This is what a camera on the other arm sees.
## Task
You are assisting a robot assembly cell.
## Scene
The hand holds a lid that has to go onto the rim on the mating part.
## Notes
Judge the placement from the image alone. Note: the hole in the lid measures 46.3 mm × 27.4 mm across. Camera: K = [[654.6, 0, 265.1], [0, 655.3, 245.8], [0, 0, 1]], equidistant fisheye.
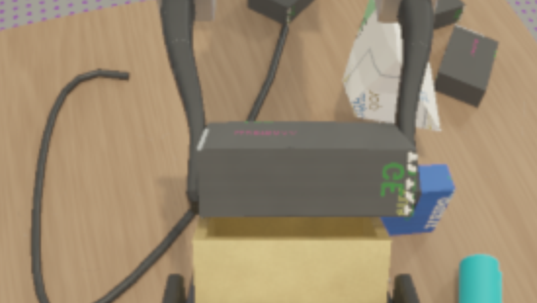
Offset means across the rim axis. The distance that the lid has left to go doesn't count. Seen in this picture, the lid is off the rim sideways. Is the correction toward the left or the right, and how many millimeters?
Toward the left, 3.1 mm

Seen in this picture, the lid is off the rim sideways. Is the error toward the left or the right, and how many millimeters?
Toward the right, 3.1 mm

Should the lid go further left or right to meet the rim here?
left

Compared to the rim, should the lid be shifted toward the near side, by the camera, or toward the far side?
Toward the near side, 5.5 mm.
